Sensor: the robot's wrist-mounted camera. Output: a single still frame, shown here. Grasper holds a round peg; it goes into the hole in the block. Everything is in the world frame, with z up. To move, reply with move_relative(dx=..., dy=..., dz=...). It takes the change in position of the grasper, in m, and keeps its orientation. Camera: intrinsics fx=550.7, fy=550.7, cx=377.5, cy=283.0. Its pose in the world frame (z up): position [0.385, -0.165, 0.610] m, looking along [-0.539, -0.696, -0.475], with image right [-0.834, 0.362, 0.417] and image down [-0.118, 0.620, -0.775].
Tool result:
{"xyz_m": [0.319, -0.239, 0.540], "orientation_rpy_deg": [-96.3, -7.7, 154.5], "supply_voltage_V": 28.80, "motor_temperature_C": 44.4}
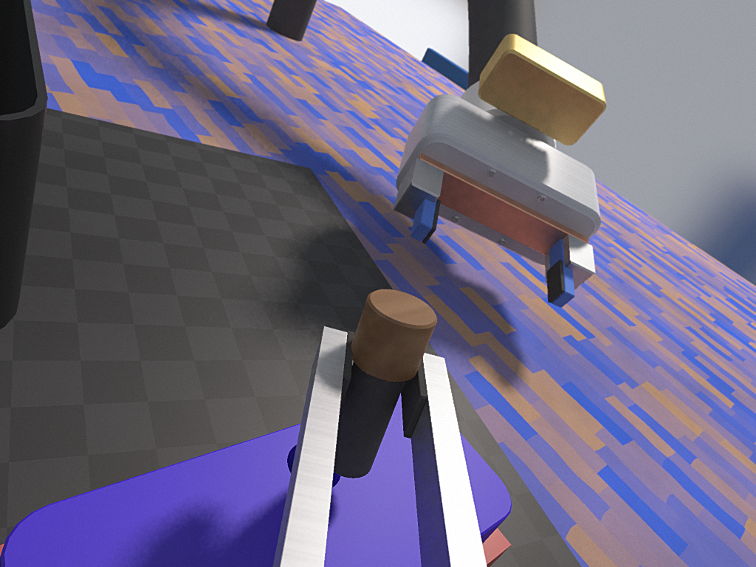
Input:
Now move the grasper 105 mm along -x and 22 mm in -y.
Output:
move_relative(dx=-0.105, dy=-0.022, dz=0.000)
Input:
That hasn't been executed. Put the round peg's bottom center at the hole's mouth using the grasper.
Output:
move_relative(dx=0.004, dy=-0.004, dz=-0.007)
